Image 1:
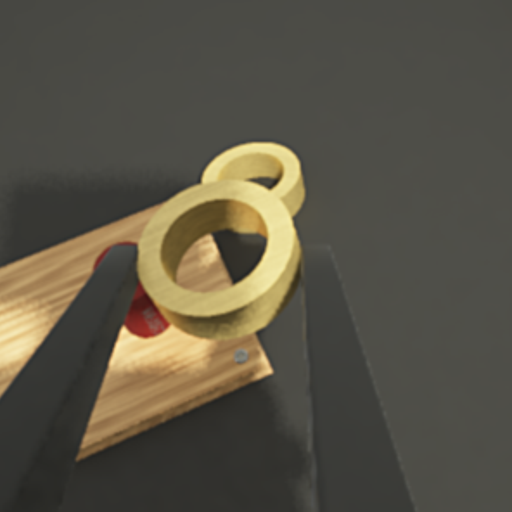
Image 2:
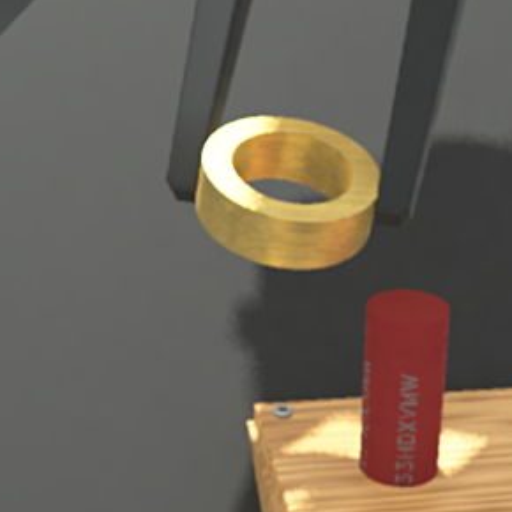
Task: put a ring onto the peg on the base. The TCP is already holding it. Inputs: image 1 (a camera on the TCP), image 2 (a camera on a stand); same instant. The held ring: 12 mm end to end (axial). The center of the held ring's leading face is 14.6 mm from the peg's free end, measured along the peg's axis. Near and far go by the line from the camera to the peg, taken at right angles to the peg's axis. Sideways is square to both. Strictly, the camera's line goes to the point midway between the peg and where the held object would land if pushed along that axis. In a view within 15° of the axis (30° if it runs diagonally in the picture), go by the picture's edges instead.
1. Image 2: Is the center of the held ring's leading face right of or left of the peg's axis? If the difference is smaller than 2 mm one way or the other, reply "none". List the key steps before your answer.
Leading end at [282, 214], peg at [408, 307]
Gap along the axis ≈ 14.6 mm
Pushed straight on, it lands at [281, 279]
Its miss has a component of 128.0 px left
Scale that way ≈ 4.94 px/mm
Offset = 128.0 / 4.94 = 25.9 mm
=> left
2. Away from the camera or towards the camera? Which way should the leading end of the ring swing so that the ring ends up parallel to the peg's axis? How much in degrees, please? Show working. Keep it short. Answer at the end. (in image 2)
If it were straight, the ring would be seen about 68° from end-on
It's seen about 54° from end-on
Its tail end leans 68 - 54 = 14° towards the camera, so its leading end points away from the camera
=> 14 degrees towards
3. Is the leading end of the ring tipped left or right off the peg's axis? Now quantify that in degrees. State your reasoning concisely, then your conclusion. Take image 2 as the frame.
Leading end at [282, 214]
10 mm back along its center line: [290, 174]
If it were straight, that would be at [283, 168]
The difference has a component of 7.6 px right
At about 4.98 px/mm, that's 7.6 / 4.98 = 1.5 mm
Its tail end leans asin(1.5 / 10) = 9° that way, so its leading end points left
=> 9 degrees left
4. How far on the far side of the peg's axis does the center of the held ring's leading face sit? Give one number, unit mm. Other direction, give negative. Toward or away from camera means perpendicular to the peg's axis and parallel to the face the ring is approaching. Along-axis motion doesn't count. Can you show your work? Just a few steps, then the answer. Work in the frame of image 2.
Image 2: leading end at [282, 214], peg at [408, 307]
Image 1: leading end at [227, 271], peg at [124, 271]
Let g be the gap along the axis, d the offset away from image 2's camera, and s the offset to the right in image 2
s ≈ -25.9 mm
In image 2 it looks 17.1 mm out along the axis: 0.9 g + 0.43 d + 0.02 s = 17.1
In image 1 it looks -11.8 mm out along the axis: 0.39 g - 0.86 d + 0.33 s = -11.8
Solving: g = 14.6 mm, d = 10.4 mm
=> 10.4
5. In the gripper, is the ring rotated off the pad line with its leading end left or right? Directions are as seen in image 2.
left
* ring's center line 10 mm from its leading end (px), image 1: [216, 248]
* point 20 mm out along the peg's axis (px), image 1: [107, 242]
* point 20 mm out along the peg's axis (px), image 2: [413, 213]
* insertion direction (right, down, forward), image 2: [0.00, 0.93, 0.36]
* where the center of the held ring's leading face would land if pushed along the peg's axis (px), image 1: [231, 290]
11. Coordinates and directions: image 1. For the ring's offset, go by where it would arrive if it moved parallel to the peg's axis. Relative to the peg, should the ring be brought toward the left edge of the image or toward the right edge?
It should be brought toward the left edge.
